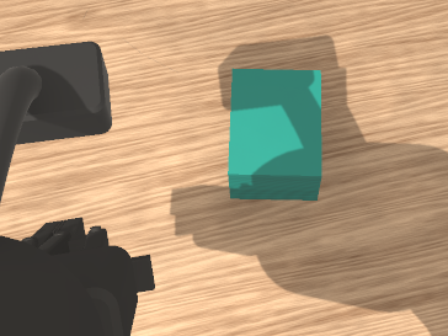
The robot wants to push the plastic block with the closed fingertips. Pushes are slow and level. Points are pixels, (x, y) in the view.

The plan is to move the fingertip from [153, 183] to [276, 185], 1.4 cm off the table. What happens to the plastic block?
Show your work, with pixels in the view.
In the view, it goes mostly right.
The center of mass is at [275, 135]. Projected to the push's height, it's at [274, 140].
The push's line passes below the center of mass.
Pushing right, below the center of mass, turns it counterclockwise.
Answer: It slides, and turns counterclockwise by about 40° (seen from above).
